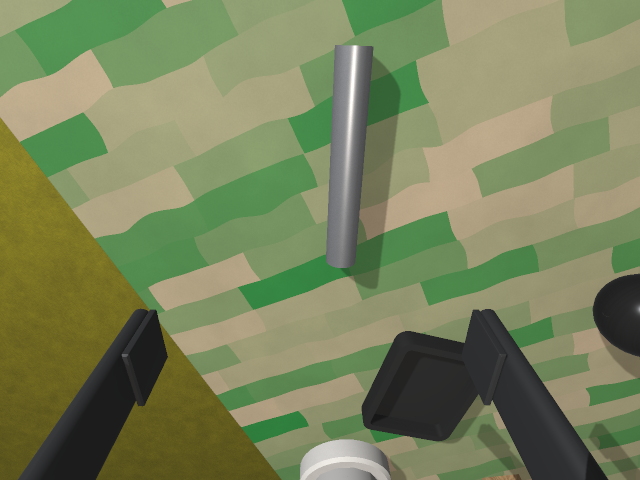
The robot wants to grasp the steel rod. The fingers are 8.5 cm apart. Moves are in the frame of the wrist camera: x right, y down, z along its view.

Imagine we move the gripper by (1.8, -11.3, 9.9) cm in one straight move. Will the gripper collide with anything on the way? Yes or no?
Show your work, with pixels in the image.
Path of the gripper's tip: (315, 333) to (351, 81)
Height above the table: 14.8 cm to 0.9 cm
Nothing is in the way.
Answer: No

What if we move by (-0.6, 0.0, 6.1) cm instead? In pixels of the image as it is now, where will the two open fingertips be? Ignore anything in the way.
(208, 298) and (399, 299)

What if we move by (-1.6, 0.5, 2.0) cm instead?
(139, 334) and (394, 334)

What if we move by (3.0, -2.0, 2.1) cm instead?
(279, 259) and (531, 259)

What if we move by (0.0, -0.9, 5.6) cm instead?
(218, 278) and (415, 279)
